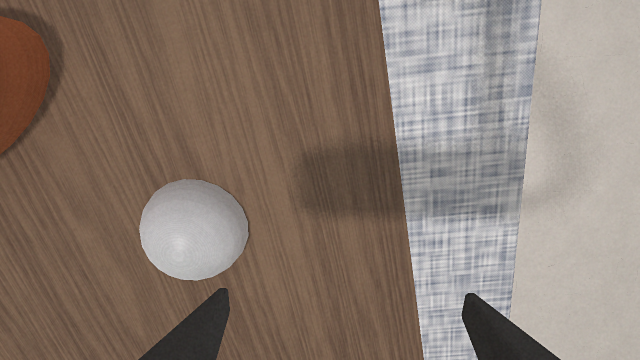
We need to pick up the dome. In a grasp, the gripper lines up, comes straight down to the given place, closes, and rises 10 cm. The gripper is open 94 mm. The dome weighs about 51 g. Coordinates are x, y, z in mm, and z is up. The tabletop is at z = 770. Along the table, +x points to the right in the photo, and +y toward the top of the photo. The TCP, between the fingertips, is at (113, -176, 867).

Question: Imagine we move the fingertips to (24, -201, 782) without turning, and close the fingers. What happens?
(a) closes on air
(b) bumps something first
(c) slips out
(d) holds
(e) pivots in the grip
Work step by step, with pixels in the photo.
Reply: Open fingertips: (126, 239) and (272, 242)
Their height above the table: 12 mm
Way in: clear.
The fingers overlap it by 22 mm from their tips.
Width at the pads: 64 mm
Once gripped, the pads press on it about 20° from head-on.
Weight: about 51 g
Center of mass: (190, 237), 3 mm horizontally from the middle of where it's gripped
The pads can hold that.
Answer: d

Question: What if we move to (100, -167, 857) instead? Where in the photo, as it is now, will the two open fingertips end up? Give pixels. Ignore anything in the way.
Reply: (201, 266) and (426, 271)

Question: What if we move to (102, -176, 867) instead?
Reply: (203, 299) and (437, 304)

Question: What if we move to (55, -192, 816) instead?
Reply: (149, 258) and (320, 261)

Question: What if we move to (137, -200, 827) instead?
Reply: (297, 285) and (477, 289)
